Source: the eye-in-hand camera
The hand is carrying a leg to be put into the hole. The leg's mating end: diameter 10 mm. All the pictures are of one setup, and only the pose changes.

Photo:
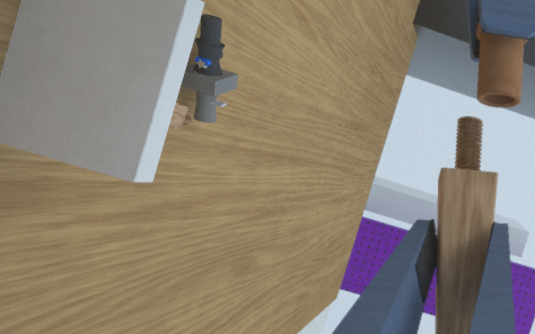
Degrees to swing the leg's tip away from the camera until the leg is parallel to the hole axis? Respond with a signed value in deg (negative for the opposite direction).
-3
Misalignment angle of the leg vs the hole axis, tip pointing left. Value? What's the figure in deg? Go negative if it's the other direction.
0

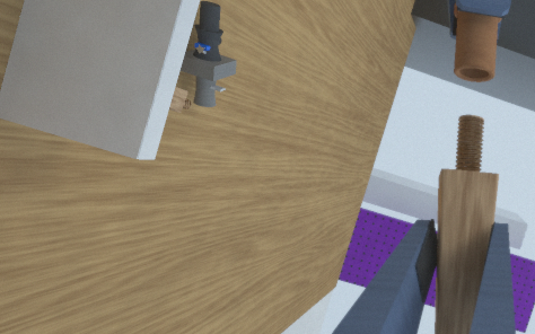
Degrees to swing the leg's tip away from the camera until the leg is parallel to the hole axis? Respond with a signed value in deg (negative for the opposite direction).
0
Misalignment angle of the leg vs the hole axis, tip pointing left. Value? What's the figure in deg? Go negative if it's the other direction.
0

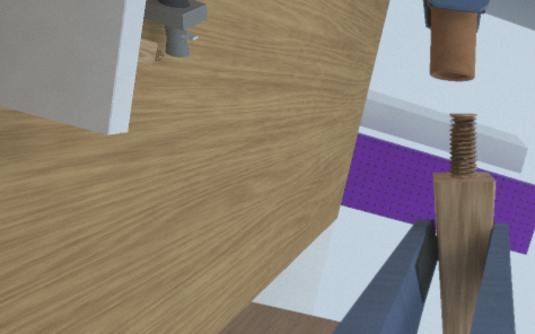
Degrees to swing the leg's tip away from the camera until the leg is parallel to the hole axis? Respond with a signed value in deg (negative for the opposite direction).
+10
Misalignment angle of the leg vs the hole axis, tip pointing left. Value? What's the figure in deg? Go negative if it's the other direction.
+2

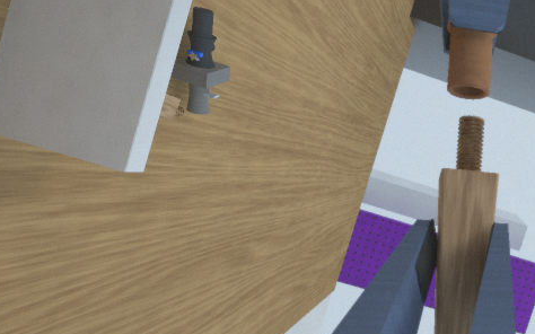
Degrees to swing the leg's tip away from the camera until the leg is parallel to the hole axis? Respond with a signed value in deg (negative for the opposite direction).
-2
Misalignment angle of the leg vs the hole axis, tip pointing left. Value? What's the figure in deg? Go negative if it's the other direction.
0

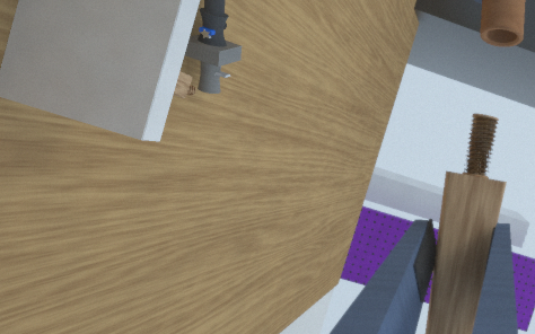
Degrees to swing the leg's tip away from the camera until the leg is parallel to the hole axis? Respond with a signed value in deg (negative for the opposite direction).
+10
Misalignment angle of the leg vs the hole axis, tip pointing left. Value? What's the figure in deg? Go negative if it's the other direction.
-7
